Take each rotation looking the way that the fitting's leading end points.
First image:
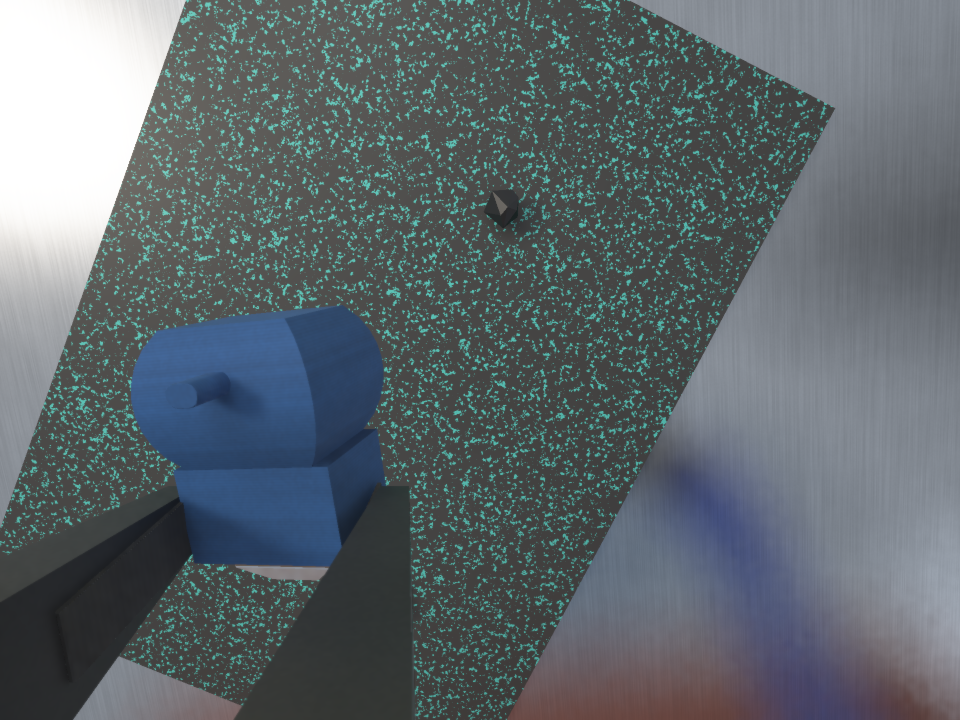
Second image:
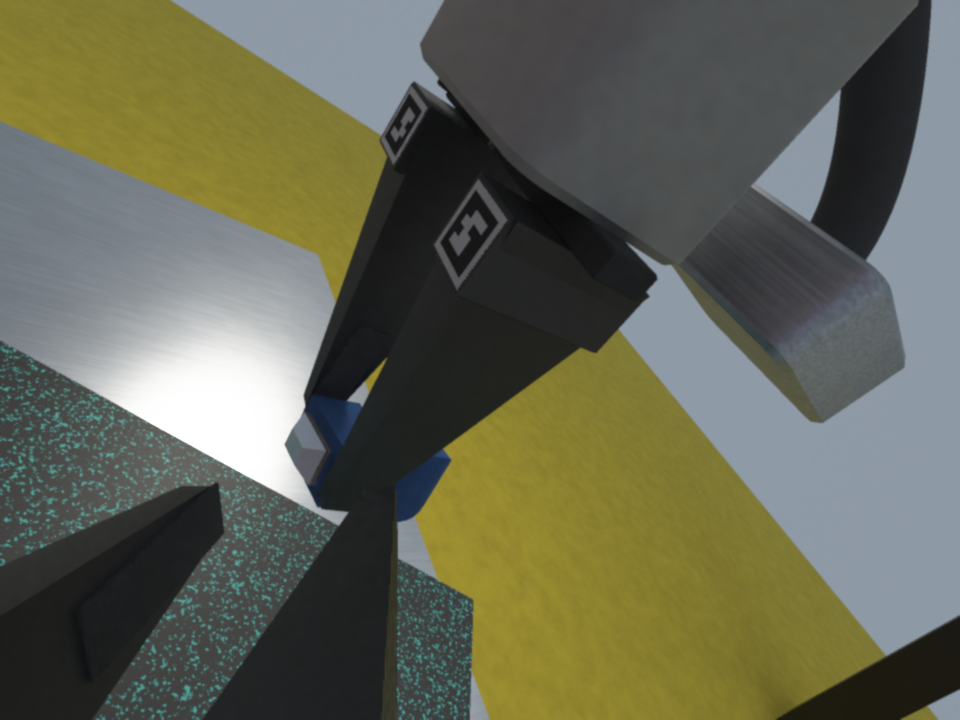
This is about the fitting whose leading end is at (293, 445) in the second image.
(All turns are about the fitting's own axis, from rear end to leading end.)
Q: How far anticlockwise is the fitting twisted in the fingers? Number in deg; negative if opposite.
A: -13
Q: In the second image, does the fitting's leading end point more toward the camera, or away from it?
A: toward
